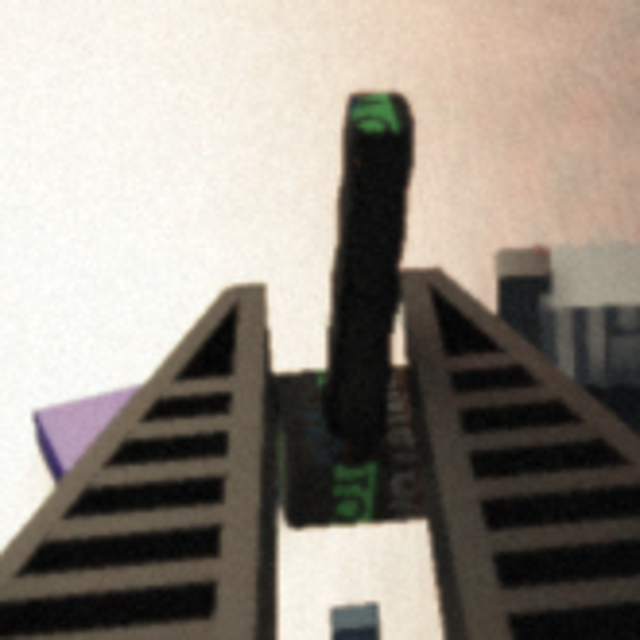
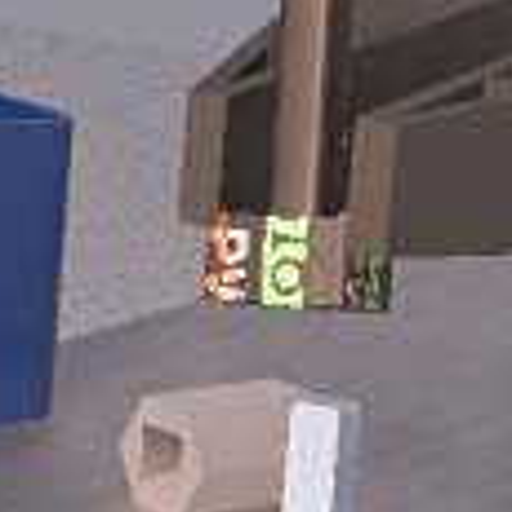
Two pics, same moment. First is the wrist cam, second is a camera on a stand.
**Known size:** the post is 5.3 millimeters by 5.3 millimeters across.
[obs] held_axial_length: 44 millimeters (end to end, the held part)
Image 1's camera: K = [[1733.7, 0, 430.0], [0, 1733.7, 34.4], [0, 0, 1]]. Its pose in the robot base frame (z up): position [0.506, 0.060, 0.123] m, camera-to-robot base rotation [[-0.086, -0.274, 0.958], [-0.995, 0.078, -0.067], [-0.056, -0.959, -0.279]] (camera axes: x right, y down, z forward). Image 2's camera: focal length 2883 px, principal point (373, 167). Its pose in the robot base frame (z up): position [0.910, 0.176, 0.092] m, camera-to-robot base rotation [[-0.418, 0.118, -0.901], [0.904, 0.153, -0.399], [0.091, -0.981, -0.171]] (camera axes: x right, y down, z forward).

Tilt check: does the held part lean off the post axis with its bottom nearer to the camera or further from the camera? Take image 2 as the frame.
nearer
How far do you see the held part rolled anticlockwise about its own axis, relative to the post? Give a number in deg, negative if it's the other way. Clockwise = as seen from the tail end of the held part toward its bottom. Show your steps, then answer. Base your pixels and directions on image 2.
Across its bottom, its midline runs from (226, 304) to (370, 311)
Matched to the post, that would run from (229, 304) to (367, 311)
So it's rolled about 6° anticlockwise
=> 6
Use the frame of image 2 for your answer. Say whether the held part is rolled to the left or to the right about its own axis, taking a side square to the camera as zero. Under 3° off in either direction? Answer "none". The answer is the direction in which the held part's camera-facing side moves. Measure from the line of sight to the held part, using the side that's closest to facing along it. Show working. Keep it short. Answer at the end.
Across its bottom, its midline runs from (226, 304) to (370, 311)
Square to the camera, that would run from (221, 303) to (373, 312)
So it's rolled about 19° to the left
=> left
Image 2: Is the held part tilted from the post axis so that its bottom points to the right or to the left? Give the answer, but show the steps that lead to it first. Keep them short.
Bottom at (297, 308)
20 mm back along its center line: (310, 103)
If it were straight, that would be at (315, 104)
The difference has a component of 5.8 px to the left
At about 10.44 px/mm, that's 5.8 / 10.44 = 0.6 mm
Its tail end leans asin(0.6 / 20) = 2° that way, so its bottom points to the right
=> right
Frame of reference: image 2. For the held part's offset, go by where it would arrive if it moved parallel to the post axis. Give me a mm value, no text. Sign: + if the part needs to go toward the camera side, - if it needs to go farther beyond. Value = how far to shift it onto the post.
-7.1
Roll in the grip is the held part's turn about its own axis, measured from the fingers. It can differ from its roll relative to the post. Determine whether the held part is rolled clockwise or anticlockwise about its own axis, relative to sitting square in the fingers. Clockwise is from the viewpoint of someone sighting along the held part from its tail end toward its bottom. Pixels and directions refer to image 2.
anticlockwise
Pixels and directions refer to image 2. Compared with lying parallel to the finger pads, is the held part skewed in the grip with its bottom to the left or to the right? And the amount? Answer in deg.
right, 7°
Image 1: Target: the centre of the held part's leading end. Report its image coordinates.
(347, 477)
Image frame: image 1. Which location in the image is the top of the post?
(354, 615)
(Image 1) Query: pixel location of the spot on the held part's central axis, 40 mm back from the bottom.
(377, 146)
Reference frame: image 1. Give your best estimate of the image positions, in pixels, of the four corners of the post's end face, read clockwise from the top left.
(333, 605), (373, 601), (376, 625), (334, 629)
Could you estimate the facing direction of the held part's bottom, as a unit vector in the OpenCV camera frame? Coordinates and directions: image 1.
[-0.09, 0.88, 0.46]
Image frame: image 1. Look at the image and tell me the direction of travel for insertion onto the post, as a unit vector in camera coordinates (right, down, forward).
[0.06, 0.96, 0.28]
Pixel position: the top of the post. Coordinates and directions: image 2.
(327, 401)
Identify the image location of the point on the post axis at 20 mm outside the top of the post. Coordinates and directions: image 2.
(345, 205)
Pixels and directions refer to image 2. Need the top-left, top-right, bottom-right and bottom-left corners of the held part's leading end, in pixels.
(199, 300), (346, 308), (392, 315), (251, 307)
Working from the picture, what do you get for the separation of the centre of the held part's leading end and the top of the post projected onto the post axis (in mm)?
10.9 mm
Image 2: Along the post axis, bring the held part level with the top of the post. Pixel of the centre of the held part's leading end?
(287, 416)
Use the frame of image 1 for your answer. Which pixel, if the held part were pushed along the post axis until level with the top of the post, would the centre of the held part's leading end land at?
(355, 569)
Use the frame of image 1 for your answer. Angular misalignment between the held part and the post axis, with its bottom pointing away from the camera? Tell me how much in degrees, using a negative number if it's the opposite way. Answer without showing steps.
12
